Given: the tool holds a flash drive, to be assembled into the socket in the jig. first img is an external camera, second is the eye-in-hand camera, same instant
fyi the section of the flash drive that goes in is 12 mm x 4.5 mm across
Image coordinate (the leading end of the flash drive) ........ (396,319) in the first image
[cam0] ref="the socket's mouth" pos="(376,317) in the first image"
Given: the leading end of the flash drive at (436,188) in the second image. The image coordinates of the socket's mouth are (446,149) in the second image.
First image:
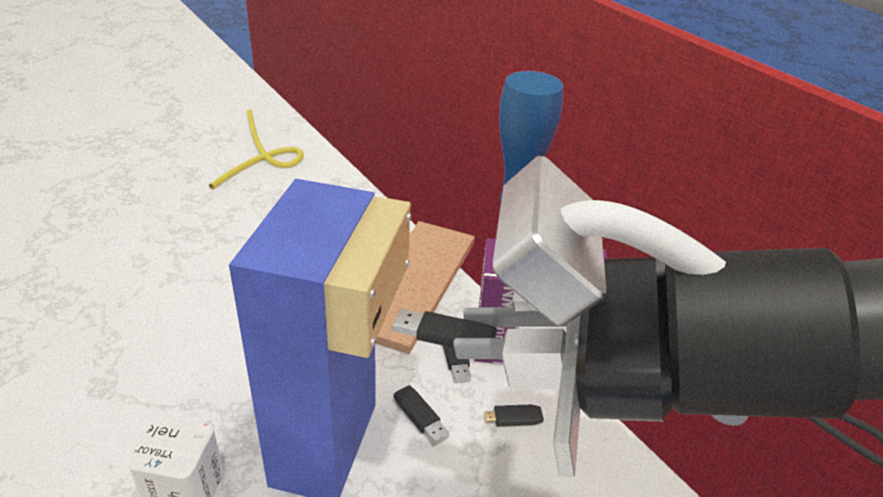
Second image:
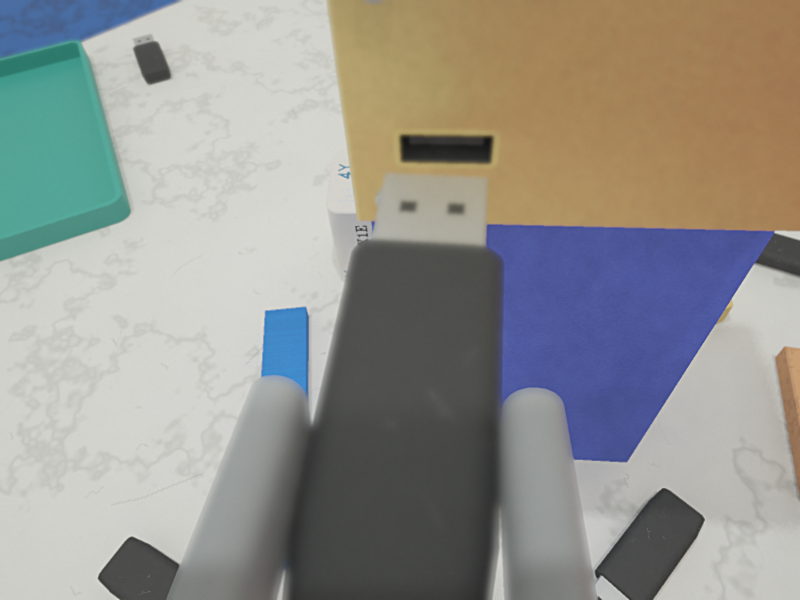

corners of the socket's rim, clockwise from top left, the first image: (380,305), (380,312), (372,329), (372,322)
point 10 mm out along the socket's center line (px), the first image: (397,321)
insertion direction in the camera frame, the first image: [-0.97, -0.18, 0.14]
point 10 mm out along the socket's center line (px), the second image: (443,202)
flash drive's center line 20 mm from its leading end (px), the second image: (419,324)
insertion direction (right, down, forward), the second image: [0.08, -0.79, 0.60]
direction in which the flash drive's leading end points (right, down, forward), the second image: [0.12, -0.78, 0.61]
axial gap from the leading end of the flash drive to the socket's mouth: 9.8 mm
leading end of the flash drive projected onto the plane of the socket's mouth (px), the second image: (439,136)
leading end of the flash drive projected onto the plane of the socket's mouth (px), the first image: (376,315)
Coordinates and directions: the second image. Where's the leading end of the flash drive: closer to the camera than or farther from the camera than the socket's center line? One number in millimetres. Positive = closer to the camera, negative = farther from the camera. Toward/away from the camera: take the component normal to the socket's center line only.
1.9
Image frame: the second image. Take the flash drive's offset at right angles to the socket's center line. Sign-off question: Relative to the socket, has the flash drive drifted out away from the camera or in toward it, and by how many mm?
In toward the camera, 1.9 mm
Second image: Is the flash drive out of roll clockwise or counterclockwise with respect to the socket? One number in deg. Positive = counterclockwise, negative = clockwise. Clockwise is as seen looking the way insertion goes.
0
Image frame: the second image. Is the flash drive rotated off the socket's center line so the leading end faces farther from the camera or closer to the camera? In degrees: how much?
1° farther
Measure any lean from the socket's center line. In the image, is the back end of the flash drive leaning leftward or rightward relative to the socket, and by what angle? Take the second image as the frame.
Leftward, 2°
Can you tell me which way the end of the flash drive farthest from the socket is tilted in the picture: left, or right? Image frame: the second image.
Left
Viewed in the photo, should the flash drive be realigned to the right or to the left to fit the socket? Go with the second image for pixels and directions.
Right
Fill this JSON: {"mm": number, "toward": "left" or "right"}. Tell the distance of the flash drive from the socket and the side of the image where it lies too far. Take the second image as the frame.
{"mm": 0.9, "toward": "left"}
